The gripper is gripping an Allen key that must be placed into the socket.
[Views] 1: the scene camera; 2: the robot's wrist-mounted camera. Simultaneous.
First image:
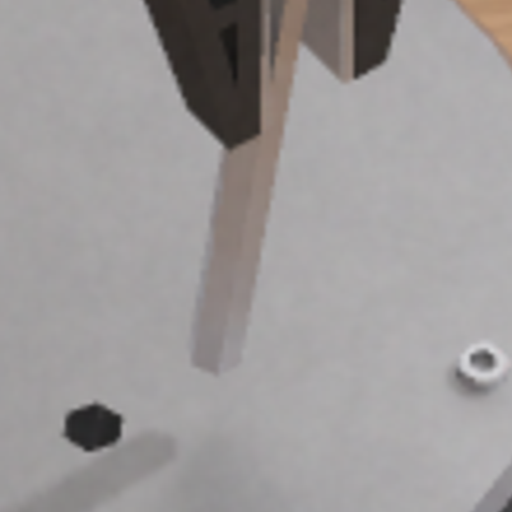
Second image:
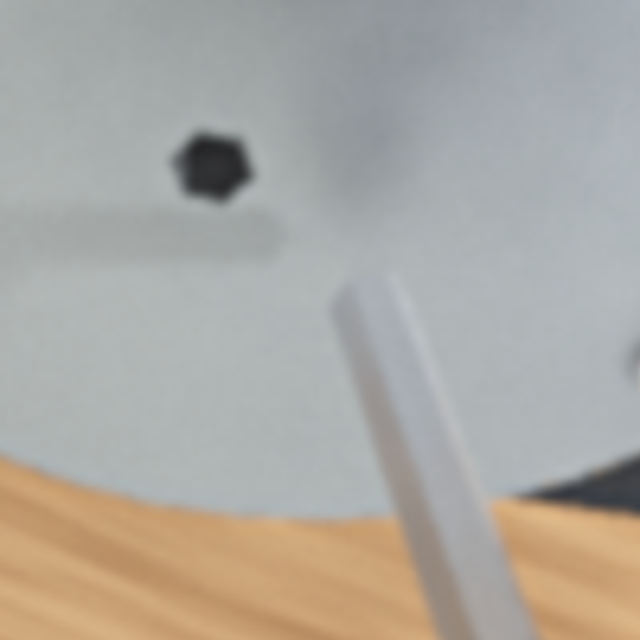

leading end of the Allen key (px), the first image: (213, 357)
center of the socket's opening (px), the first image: (93, 427)
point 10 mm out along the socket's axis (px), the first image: (86, 353)
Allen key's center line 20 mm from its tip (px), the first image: (243, 192)
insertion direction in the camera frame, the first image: [-0.04, 0.49, 0.87]
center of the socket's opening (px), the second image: (212, 167)
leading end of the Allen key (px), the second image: (367, 300)
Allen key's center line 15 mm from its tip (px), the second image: (423, 456)
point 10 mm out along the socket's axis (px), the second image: (206, 249)
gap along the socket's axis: 8 mm
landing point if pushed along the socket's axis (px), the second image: (362, 237)
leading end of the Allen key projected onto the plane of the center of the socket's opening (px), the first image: (216, 412)
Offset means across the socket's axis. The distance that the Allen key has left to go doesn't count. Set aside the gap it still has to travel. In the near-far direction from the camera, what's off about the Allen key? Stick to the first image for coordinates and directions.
It's too far from the camera.
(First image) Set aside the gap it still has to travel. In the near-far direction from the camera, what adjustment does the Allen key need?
Move it nearer the camera.
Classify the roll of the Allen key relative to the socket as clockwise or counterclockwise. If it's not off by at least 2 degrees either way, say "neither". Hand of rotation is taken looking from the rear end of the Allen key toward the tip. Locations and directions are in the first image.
counterclockwise
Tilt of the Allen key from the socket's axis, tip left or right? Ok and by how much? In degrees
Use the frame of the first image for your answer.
9 degrees left
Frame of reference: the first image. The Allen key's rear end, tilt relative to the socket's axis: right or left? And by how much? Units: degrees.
9 degrees right
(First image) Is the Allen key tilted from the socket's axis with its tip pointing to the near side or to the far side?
near side
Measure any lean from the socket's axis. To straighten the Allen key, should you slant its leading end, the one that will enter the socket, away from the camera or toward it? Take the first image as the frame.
away
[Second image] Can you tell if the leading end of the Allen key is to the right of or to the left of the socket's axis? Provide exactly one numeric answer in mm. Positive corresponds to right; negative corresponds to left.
10
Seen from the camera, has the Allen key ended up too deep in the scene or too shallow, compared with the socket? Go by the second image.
Too deep
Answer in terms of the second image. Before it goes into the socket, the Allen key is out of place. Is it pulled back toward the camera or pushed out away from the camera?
Pushed out
